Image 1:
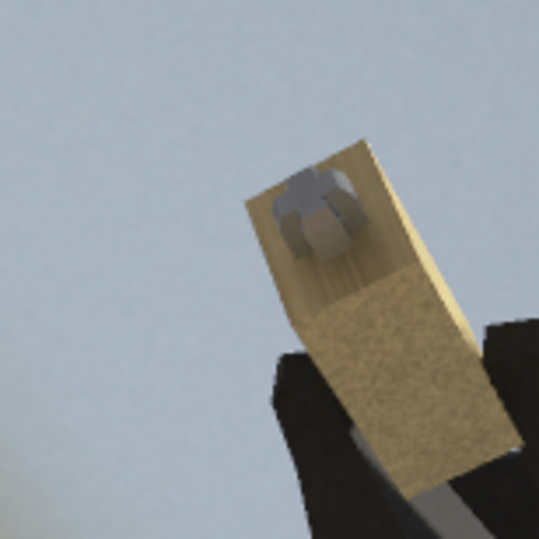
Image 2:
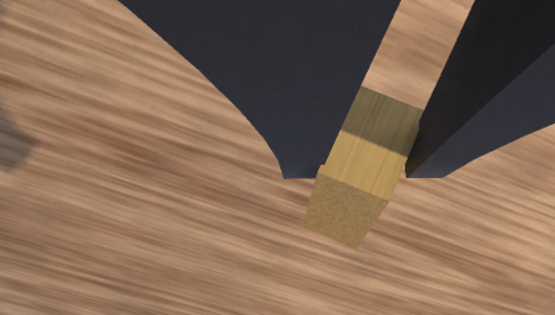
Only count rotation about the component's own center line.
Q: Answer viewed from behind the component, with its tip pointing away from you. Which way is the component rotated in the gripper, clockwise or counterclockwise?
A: clockwise
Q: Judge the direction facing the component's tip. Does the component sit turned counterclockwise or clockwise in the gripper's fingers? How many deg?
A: counterclockwise, 24 degrees
